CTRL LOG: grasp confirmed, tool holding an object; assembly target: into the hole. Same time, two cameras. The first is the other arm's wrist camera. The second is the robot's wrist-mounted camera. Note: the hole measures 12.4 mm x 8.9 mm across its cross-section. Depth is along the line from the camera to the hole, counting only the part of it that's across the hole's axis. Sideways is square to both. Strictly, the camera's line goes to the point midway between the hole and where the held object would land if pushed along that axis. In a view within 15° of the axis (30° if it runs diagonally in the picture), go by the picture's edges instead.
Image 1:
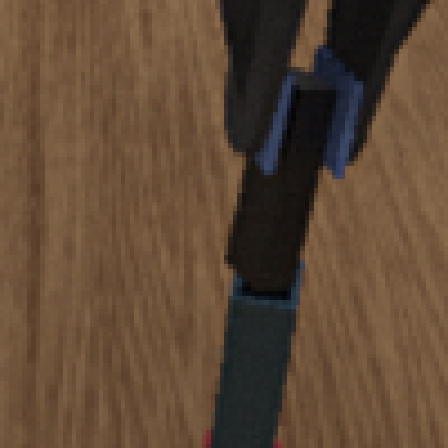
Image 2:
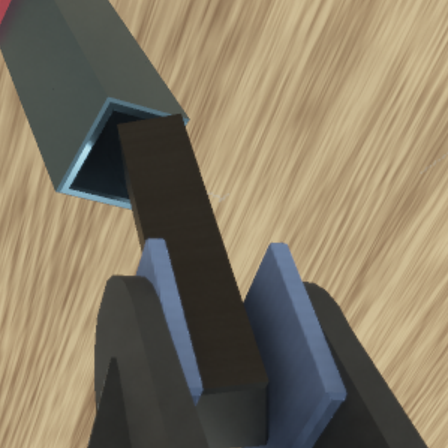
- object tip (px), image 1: (258, 276)
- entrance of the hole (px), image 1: (268, 277)
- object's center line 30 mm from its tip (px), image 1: (293, 115)
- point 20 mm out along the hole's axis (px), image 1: (282, 180)
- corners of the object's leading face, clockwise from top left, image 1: (223, 263), (260, 261), (293, 290), (256, 292)
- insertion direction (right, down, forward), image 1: [-0.04, 0.79, 0.61]
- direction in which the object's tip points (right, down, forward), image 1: [-0.14, 0.87, 0.47]
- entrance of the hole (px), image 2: (122, 158)
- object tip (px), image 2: (152, 149)
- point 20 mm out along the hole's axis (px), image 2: (178, 265)
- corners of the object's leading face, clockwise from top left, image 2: (116, 122), (180, 111), (185, 174), (125, 183)
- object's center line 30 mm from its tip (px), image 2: (209, 357)
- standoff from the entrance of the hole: 2.2 mm
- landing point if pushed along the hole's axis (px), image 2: (146, 139)
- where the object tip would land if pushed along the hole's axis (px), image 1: (256, 287)

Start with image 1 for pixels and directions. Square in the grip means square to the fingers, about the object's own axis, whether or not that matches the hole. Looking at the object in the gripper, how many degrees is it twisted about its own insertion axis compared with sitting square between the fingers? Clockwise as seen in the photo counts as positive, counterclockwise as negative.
-16°

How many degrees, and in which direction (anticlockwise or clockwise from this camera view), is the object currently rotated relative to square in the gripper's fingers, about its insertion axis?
16°, anticlockwise

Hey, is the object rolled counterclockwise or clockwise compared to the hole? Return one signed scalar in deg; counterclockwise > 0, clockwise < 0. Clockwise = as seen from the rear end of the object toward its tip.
35

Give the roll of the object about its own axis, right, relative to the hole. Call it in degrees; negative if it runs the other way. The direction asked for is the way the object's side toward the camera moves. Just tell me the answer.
35

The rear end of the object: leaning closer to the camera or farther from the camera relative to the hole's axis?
farther

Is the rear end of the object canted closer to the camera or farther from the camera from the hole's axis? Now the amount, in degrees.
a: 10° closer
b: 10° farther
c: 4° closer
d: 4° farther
b

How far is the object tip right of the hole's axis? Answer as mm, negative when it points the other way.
-1.7

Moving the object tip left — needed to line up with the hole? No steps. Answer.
no

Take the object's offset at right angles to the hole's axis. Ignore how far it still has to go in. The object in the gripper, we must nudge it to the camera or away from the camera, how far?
Away from the camera, 3.6 mm.

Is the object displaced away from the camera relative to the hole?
No

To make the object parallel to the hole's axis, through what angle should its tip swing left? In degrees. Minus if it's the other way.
-4

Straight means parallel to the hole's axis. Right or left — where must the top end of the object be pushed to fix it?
It must be pushed to the left.
